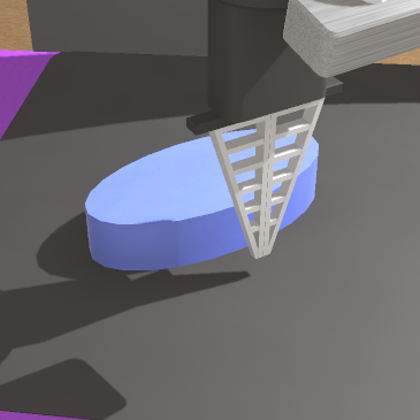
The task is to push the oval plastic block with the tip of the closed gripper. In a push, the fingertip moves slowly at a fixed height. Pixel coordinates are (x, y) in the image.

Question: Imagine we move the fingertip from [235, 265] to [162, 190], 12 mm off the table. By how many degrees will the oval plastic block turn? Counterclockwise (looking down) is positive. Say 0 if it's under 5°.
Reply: -26
